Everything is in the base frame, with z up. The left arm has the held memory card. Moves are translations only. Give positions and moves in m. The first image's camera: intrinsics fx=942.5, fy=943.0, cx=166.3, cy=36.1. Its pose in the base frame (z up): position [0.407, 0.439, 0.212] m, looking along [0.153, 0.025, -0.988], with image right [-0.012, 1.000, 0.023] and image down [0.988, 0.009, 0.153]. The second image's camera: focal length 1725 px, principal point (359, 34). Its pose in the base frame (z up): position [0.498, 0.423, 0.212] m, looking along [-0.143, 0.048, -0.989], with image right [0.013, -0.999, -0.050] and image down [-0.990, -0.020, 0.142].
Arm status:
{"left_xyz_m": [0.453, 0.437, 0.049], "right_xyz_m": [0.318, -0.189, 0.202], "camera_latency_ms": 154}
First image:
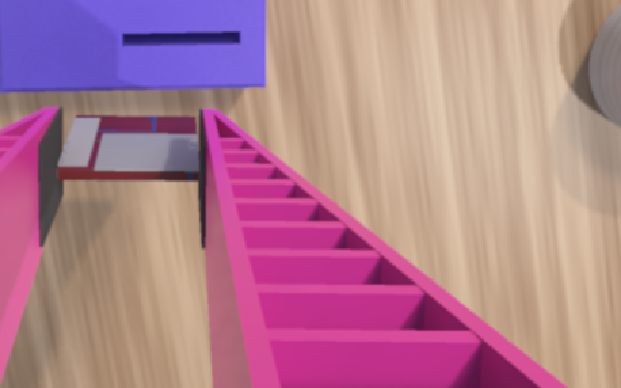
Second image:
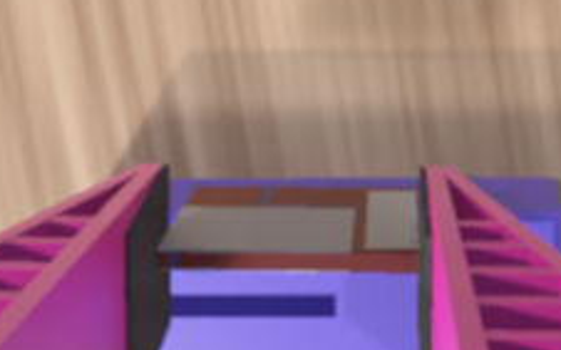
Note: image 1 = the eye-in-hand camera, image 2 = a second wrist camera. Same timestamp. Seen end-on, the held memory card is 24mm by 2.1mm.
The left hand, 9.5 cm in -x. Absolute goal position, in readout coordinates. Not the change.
[0.358, 0.437, 0.049]

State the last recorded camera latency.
154 ms
